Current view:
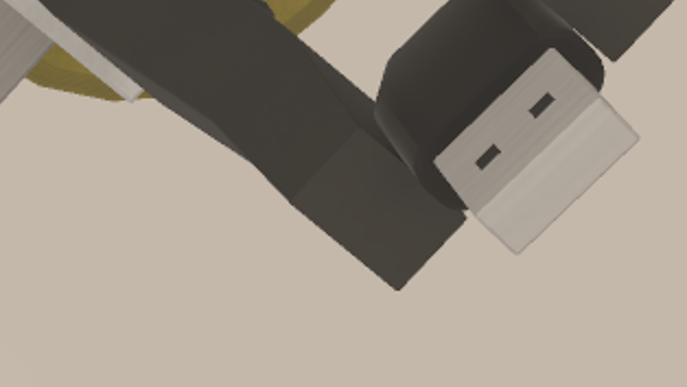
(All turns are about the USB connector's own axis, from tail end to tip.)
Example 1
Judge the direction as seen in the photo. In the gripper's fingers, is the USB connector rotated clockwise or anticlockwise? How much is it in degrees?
3° clockwise
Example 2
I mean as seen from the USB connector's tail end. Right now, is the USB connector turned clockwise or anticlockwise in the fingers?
anticlockwise
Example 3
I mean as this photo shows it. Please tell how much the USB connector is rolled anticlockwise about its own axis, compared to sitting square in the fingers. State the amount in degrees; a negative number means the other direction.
-3
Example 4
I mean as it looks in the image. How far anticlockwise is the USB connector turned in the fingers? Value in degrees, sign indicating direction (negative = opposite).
-3
